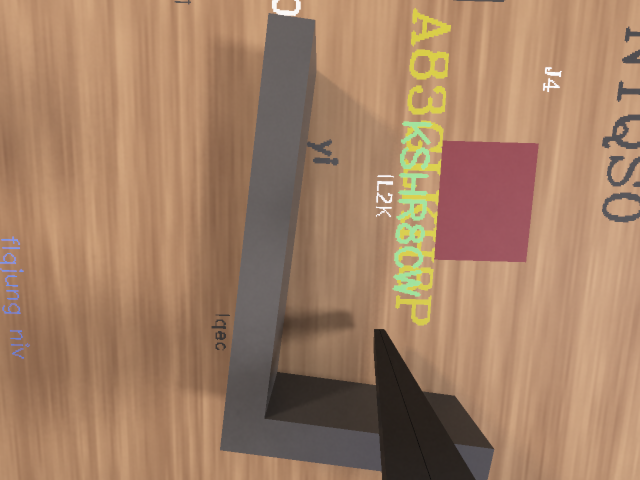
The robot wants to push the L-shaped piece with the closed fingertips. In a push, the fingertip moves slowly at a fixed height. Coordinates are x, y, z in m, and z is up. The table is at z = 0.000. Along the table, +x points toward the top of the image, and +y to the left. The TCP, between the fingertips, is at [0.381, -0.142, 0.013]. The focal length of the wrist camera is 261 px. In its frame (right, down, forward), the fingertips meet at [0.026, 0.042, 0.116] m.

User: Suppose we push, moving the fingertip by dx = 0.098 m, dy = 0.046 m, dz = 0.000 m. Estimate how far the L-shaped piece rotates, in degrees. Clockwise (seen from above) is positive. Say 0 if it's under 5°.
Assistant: -9
